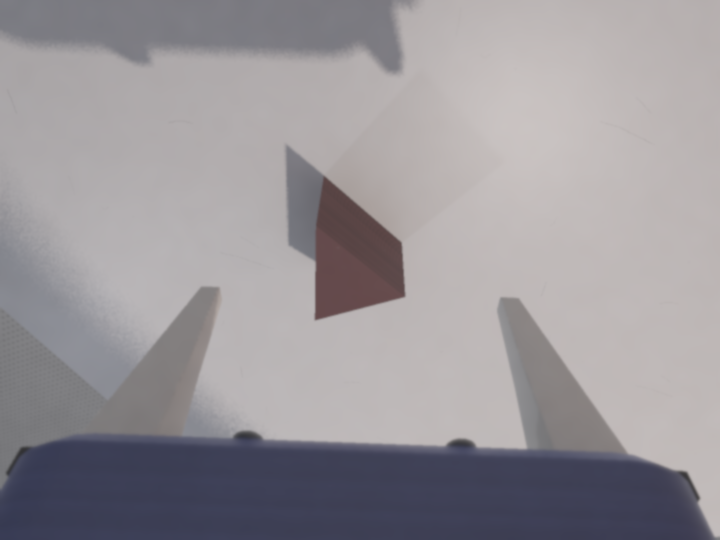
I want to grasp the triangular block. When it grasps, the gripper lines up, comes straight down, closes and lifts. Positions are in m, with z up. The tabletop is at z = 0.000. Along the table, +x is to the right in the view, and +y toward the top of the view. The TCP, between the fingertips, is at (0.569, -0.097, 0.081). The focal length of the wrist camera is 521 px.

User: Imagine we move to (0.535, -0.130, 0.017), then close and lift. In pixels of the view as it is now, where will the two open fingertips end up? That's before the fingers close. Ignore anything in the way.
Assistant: (186, 246) and (367, 253)

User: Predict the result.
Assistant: A finger hits the triangular block on the way in.
